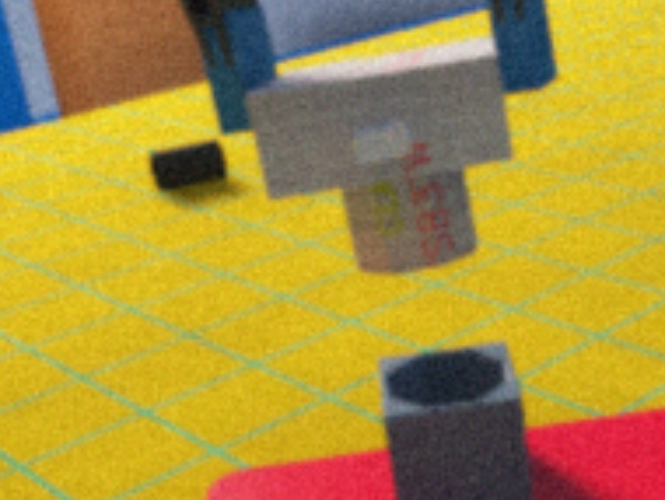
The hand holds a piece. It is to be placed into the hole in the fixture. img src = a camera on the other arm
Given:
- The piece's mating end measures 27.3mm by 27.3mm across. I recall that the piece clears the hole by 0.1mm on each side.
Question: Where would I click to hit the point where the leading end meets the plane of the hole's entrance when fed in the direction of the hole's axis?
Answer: (434, 369)
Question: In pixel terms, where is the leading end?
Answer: (419, 257)
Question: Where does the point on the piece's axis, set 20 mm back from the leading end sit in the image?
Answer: (402, 172)
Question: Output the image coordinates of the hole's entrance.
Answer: (447, 376)
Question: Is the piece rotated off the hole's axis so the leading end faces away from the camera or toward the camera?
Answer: toward
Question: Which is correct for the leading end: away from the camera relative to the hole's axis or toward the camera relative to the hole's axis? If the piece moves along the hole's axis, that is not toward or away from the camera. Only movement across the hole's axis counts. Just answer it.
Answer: away
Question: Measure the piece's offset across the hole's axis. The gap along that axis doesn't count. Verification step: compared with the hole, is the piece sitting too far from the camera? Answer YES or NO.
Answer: YES
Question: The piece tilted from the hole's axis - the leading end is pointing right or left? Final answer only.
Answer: right
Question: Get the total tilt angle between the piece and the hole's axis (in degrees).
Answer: 9°
